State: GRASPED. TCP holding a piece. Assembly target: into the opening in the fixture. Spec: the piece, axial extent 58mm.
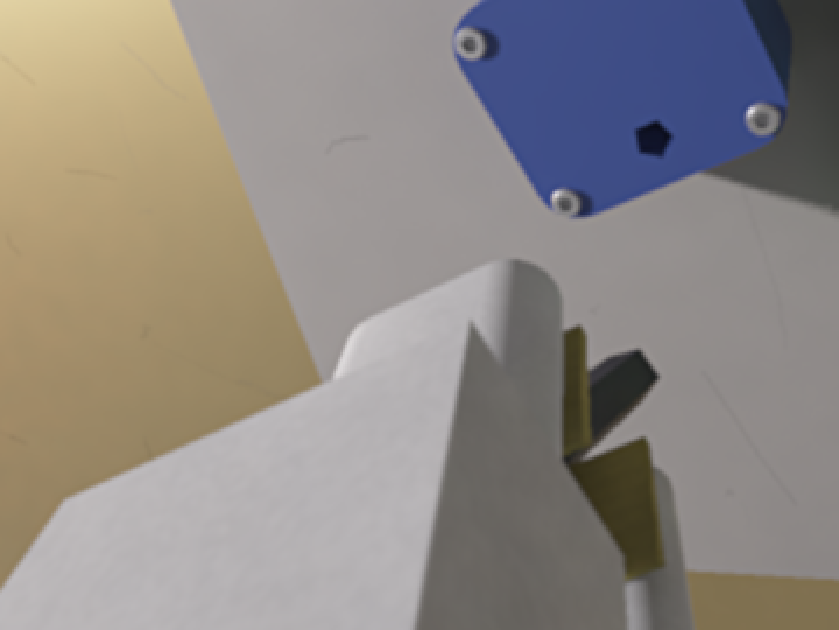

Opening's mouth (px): [653, 139]
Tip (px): [632, 374]
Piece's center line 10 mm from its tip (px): [607, 395]
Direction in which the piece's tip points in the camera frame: [0.39, -0.19, 0.90]
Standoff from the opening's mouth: 71.1 mm
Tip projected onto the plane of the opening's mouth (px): [692, 158]
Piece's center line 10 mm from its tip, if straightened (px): [618, 422]
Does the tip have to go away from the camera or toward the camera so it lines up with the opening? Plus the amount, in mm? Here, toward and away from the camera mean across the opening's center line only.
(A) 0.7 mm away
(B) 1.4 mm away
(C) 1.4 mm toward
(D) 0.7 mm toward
C
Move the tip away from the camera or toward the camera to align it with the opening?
Toward
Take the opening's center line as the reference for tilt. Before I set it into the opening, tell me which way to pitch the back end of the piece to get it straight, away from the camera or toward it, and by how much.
Away from the camera by 17.8°
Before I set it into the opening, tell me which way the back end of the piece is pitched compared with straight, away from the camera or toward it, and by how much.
Toward the camera by 17.8°
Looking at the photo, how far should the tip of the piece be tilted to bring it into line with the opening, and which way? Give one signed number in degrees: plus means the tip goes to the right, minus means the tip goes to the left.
-14.6°
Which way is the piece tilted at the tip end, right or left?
Right
